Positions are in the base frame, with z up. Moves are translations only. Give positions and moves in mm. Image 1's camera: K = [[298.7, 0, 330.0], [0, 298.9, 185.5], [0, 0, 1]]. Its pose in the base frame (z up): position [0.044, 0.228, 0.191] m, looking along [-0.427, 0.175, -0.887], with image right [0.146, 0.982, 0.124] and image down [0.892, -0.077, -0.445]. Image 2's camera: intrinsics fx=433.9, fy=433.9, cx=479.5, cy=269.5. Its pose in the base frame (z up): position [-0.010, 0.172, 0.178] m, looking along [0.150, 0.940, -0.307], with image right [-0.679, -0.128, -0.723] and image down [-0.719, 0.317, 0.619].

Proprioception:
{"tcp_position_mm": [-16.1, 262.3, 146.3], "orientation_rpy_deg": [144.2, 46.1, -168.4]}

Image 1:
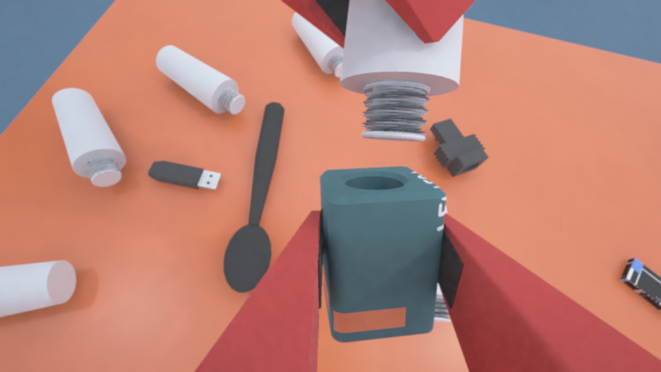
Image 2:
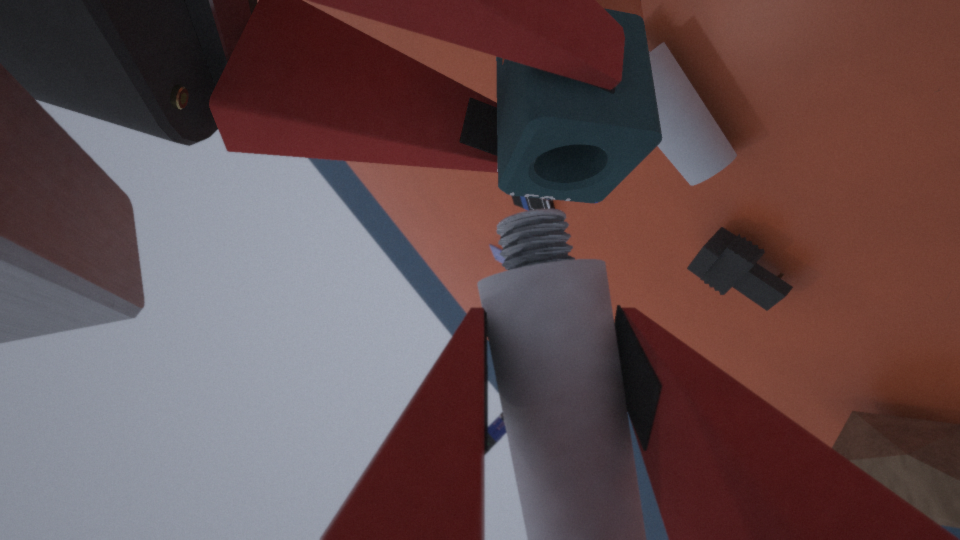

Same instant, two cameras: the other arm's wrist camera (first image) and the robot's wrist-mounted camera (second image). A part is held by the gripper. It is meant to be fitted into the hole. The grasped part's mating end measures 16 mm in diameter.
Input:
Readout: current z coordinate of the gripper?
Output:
146.3

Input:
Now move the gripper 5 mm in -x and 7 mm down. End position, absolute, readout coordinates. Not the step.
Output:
[-21.1, 262.3, 139.3]

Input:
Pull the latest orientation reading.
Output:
[144.2, 46.1, -168.4]

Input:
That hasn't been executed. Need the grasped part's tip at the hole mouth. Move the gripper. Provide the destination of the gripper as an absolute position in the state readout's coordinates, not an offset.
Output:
[-13.4, 261.2, 130.5]
